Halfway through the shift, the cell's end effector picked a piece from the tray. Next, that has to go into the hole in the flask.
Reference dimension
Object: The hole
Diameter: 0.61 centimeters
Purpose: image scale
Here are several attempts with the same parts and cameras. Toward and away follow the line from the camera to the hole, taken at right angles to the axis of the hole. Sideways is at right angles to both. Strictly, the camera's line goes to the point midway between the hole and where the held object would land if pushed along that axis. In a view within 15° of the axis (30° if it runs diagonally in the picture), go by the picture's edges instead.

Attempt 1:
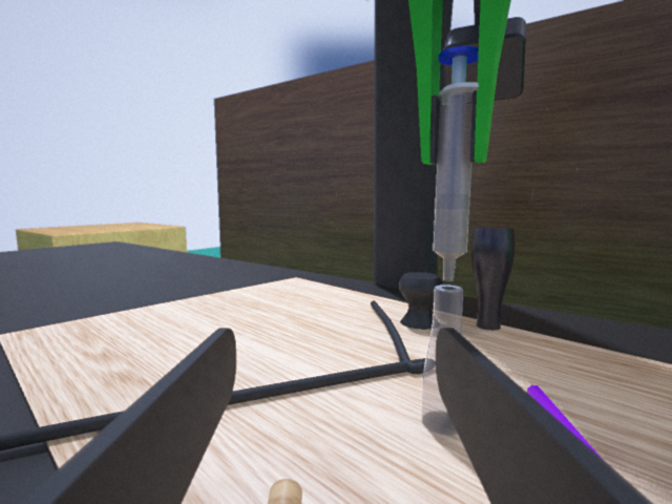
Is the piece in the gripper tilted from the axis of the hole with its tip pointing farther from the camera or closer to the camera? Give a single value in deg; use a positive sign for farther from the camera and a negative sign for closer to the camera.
-1.6
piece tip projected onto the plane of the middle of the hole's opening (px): [448, 286]

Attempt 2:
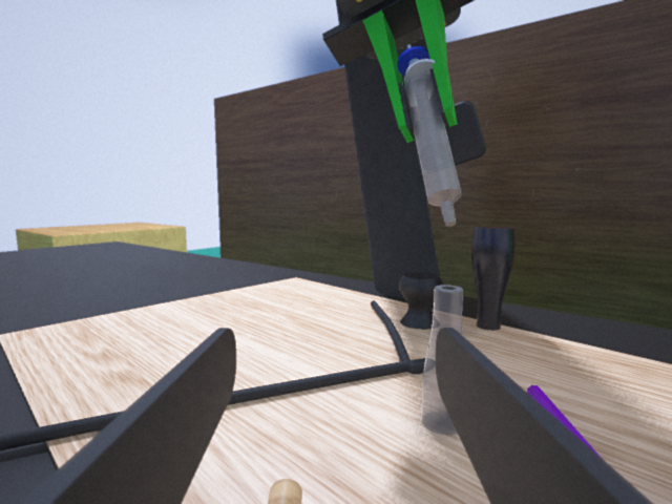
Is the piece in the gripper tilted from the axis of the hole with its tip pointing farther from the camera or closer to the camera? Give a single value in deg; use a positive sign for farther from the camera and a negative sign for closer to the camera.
-29.2
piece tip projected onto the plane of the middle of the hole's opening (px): [448, 289]

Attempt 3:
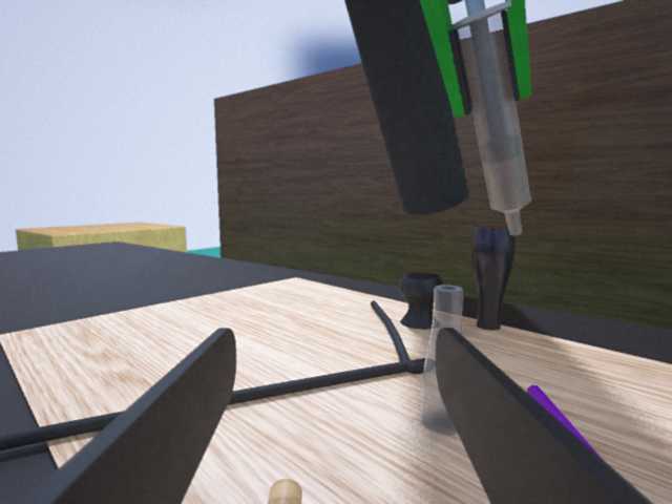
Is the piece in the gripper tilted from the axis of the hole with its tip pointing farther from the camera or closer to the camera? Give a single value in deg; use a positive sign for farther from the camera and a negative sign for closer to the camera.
+19.1
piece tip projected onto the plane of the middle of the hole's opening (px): [511, 295]
